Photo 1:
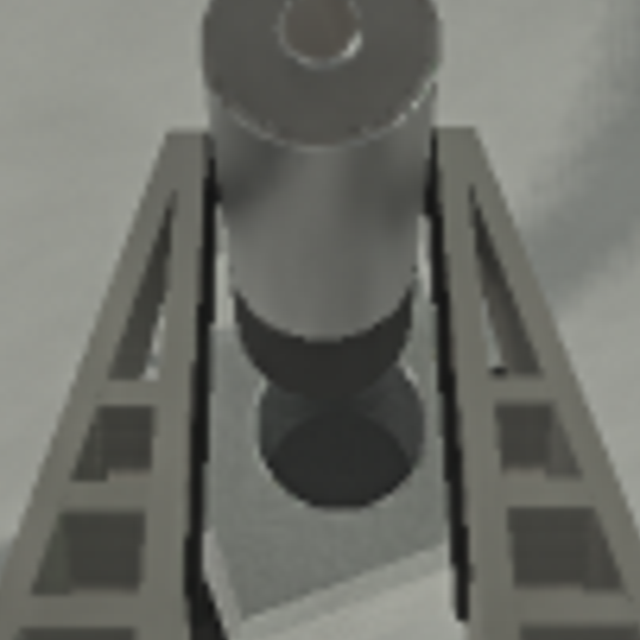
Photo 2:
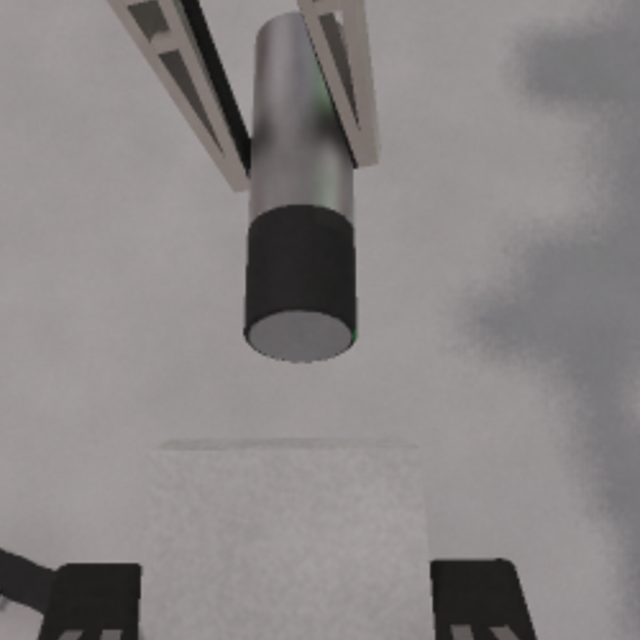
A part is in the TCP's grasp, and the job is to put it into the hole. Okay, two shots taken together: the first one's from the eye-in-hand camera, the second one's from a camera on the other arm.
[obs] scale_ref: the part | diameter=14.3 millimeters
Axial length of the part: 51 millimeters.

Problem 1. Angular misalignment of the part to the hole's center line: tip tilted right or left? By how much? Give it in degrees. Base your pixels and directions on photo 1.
0°
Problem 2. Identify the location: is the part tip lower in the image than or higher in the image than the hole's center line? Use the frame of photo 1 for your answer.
higher
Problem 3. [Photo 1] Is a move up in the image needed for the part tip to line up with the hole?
no
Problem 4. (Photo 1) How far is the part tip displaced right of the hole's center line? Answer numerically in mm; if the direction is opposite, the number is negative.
-1
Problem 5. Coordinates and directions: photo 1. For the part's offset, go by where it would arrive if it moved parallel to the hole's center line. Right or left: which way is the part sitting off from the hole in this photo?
left
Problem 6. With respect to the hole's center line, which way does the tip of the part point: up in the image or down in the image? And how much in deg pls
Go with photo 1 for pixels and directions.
down, 4°
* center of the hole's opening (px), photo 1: (340, 423)
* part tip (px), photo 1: (323, 315)
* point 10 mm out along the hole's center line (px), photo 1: (340, 398)
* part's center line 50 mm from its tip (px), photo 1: (319, 35)
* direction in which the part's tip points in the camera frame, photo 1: [0.02, 0.47, 0.88]
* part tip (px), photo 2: (300, 337)
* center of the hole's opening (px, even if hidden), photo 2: (300, 480)
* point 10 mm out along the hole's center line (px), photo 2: (299, 396)
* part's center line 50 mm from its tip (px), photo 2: (302, 41)
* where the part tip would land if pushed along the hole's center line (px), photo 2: (303, 494)
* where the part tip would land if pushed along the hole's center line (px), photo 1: (325, 373)
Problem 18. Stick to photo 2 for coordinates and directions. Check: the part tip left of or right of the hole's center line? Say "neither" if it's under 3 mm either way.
neither
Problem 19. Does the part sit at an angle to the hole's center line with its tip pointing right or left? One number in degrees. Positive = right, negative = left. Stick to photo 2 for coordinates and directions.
-1
